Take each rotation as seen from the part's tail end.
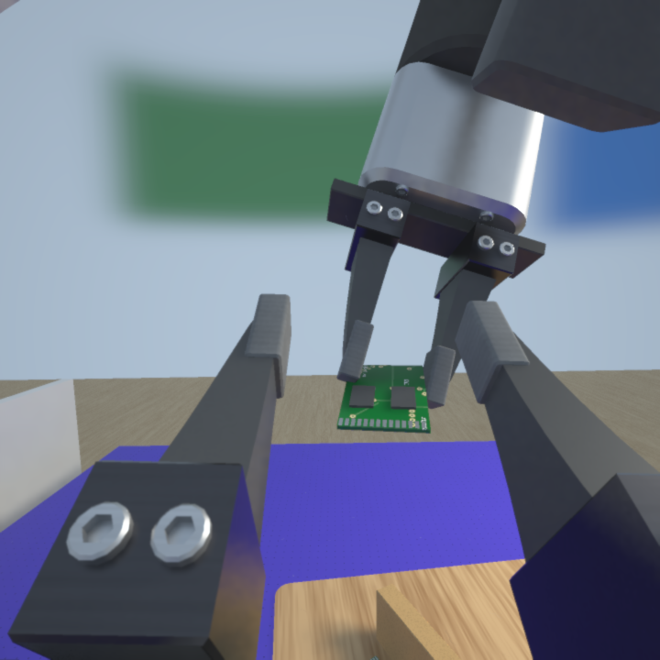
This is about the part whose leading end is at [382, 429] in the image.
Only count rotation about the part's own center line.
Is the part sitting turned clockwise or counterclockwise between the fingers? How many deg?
Clockwise, 20°
